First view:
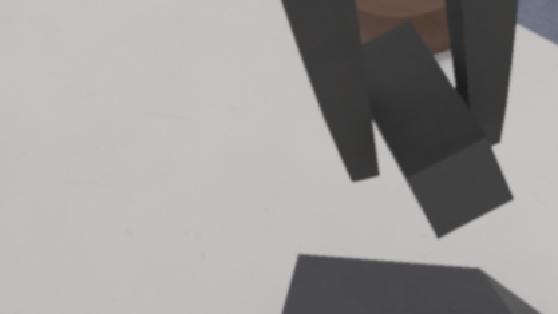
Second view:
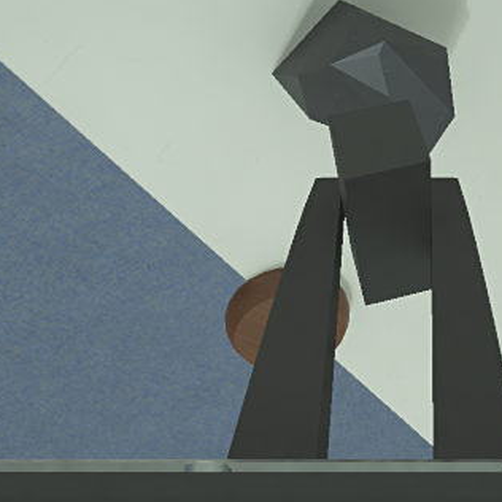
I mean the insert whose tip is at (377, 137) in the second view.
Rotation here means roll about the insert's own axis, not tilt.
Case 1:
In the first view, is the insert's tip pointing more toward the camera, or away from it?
Toward
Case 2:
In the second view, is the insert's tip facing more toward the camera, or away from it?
Toward
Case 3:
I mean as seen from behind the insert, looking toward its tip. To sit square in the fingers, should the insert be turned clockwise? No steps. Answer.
No
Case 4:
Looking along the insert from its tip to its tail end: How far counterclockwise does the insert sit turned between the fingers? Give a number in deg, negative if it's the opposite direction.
15
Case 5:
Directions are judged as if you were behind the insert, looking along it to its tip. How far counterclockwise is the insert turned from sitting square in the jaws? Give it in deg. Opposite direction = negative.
-15
